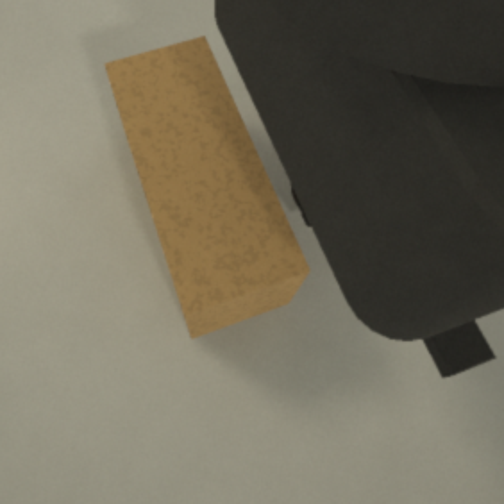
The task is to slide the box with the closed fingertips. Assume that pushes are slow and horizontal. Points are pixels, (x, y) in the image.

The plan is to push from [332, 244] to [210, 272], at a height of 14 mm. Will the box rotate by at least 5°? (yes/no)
yes
